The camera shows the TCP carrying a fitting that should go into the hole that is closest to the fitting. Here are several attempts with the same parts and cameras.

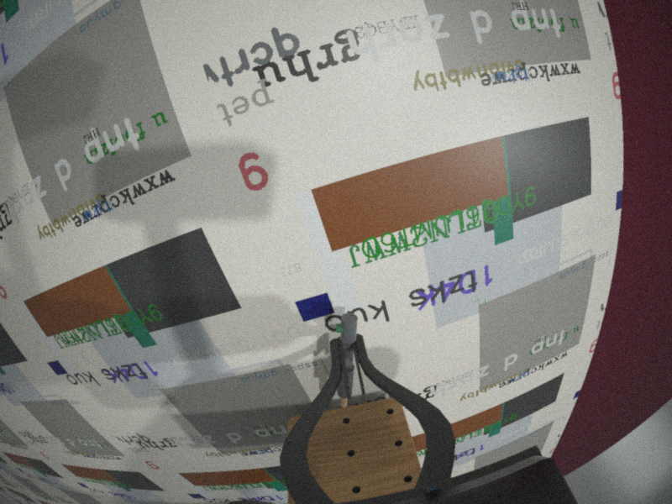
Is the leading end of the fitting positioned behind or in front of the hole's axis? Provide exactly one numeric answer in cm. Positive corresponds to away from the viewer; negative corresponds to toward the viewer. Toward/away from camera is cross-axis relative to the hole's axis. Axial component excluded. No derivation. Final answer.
0.32
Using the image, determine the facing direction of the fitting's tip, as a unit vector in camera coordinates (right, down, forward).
[-0.02, 0.91, 0.42]

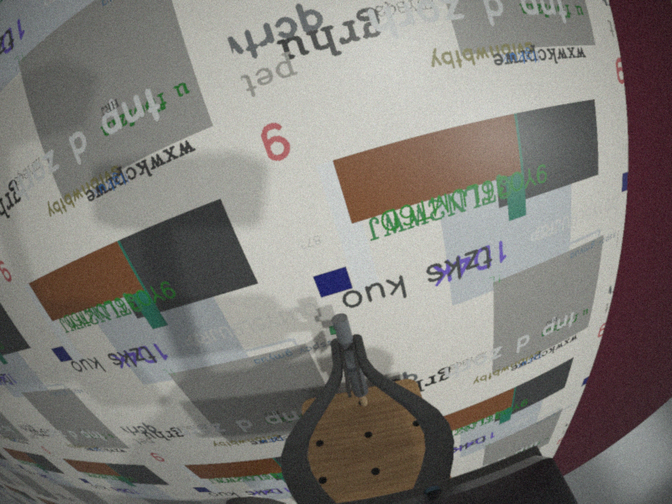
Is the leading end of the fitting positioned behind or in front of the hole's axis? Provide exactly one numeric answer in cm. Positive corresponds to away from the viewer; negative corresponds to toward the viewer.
-0.26
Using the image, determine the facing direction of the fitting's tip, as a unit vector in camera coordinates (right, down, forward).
[0.23, 0.89, 0.40]
